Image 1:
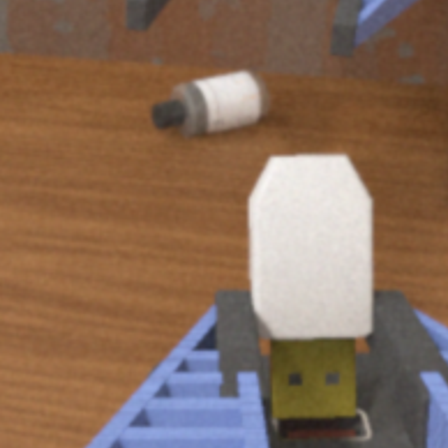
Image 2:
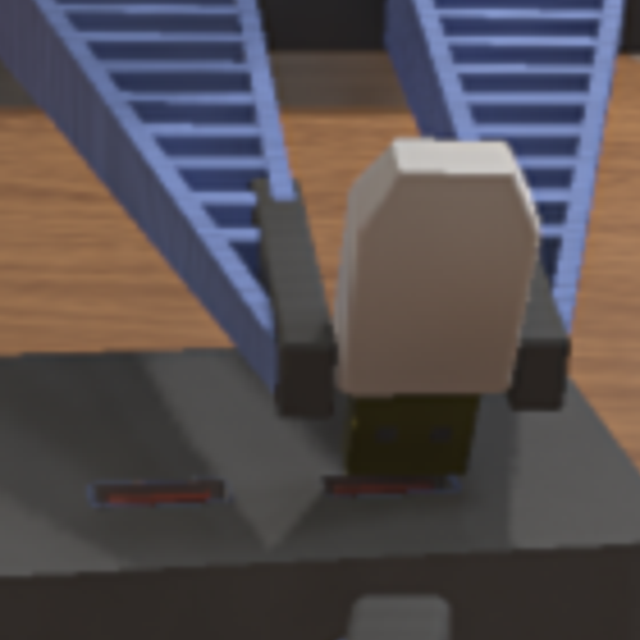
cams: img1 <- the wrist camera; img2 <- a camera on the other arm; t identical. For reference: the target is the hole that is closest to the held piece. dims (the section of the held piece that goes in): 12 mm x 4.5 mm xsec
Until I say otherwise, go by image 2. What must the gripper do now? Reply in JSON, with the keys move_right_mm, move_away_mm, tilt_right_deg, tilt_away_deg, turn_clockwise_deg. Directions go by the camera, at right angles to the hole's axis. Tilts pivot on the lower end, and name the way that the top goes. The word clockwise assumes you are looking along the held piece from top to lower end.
{"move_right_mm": -1.4, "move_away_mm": -0.2, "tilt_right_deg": -5, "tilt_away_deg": 21, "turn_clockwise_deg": -2}
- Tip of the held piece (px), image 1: (312, 412)
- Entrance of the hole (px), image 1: (321, 425)
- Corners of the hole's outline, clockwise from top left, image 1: (276, 414), (361, 412), (368, 437), (279, 439)
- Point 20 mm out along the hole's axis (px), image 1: (330, 311)
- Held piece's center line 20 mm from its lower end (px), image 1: (310, 275)
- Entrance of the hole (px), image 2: (388, 483)
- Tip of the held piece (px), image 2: (403, 460)
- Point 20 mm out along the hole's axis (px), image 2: (395, 288)
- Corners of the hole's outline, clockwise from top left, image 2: (319, 475), (446, 470), (457, 490), (327, 496)
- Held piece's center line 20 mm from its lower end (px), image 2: (429, 304)
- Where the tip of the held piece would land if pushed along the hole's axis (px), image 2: (402, 482)
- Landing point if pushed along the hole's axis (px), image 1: (311, 425)
